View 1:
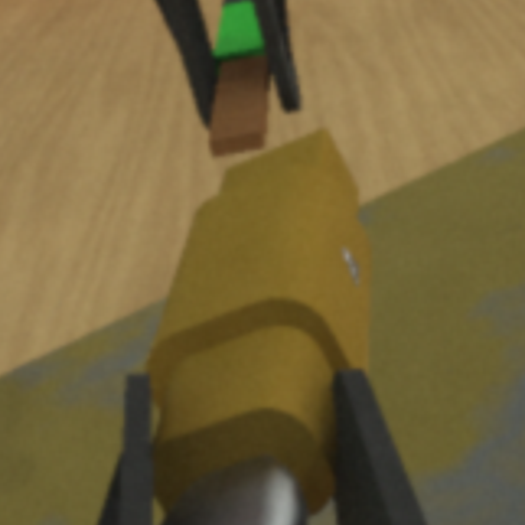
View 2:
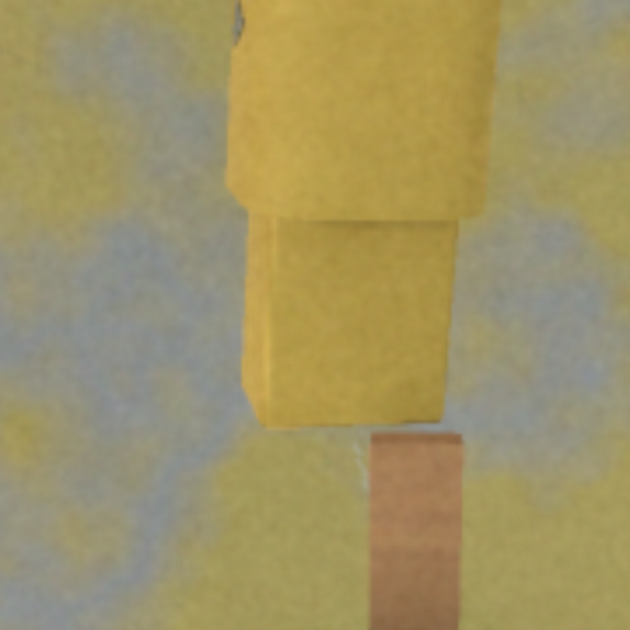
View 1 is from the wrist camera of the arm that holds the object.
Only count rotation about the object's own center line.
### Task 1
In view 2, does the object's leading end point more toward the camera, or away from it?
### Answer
away

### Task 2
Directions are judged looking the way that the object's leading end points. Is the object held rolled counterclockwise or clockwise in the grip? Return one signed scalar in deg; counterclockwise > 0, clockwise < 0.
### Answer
28

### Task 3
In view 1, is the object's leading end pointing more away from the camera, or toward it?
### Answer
away
